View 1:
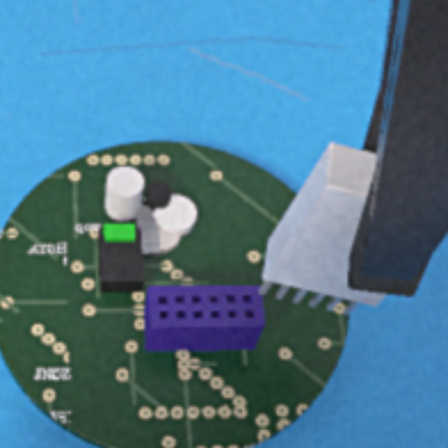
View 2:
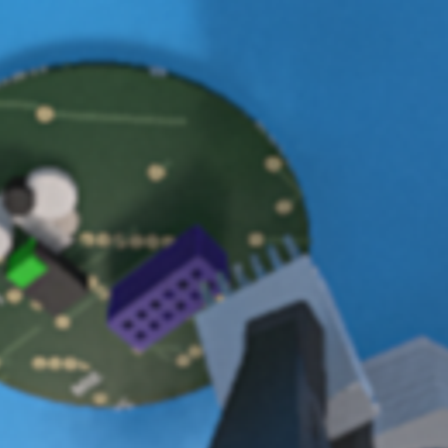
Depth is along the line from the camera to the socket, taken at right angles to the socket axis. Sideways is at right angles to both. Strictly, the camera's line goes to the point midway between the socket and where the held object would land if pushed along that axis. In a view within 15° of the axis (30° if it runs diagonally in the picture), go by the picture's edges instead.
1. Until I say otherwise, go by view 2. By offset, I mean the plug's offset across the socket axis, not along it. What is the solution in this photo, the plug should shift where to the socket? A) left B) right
A

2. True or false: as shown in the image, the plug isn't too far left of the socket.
True

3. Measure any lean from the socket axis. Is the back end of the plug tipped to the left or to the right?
right

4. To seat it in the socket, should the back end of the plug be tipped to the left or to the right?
left

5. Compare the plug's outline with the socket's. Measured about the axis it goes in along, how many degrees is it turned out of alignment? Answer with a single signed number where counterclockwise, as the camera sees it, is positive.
-12.5 degrees

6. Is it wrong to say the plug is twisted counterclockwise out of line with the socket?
Yes

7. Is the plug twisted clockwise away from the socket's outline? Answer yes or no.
Yes

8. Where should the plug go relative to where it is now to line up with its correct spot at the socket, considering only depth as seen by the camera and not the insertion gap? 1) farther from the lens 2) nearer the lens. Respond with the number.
1

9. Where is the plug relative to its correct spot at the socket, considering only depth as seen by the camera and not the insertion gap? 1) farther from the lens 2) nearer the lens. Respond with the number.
2

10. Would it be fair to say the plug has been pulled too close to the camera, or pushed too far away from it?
pulled
